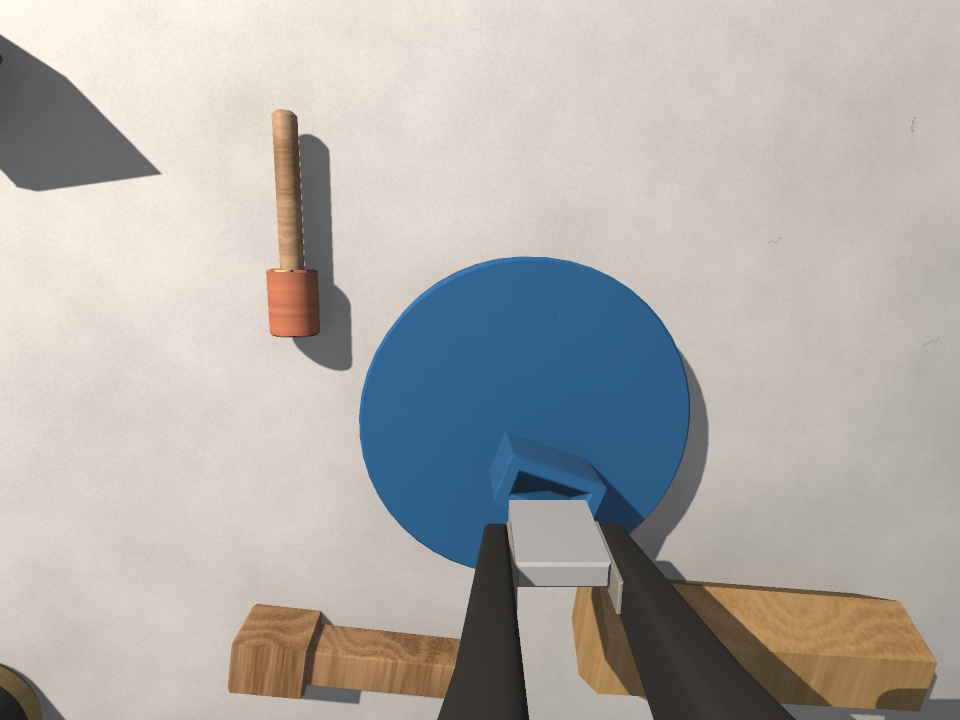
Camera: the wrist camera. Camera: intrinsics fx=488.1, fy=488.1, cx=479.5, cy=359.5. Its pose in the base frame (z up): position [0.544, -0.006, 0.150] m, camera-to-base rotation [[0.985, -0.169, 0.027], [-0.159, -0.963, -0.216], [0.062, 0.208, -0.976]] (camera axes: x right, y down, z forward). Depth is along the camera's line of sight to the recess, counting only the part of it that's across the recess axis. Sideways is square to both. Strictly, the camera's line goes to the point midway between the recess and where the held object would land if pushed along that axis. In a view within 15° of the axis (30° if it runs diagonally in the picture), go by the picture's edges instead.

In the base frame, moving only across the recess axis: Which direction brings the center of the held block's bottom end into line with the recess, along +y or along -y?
-y
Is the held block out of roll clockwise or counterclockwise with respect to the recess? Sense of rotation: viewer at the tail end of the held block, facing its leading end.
counterclockwise
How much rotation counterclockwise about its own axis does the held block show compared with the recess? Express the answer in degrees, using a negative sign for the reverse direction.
+20
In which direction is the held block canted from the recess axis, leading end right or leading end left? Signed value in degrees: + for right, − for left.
+4
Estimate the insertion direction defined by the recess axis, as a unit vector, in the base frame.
[0.00, 0.00, -1.00]
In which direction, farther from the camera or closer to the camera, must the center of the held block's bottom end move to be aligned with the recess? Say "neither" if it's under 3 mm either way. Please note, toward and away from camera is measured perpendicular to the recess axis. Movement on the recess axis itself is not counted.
neither
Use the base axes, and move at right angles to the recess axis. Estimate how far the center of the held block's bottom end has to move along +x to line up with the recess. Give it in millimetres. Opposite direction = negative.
+2.6
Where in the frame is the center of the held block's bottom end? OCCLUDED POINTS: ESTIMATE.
(546, 509)
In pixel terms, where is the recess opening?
(550, 495)
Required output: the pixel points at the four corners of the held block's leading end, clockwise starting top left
(511, 501), (582, 501), (581, 517), (511, 517)
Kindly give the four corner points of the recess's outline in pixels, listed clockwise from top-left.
(520, 472), (589, 495), (579, 516), (511, 495)
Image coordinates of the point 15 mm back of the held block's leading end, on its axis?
(555, 545)
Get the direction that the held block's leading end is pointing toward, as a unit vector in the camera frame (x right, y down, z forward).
[0.00, -0.23, 0.97]
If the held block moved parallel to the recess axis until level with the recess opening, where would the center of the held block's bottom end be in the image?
(540, 492)
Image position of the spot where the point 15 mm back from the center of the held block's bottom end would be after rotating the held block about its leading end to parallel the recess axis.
(560, 544)
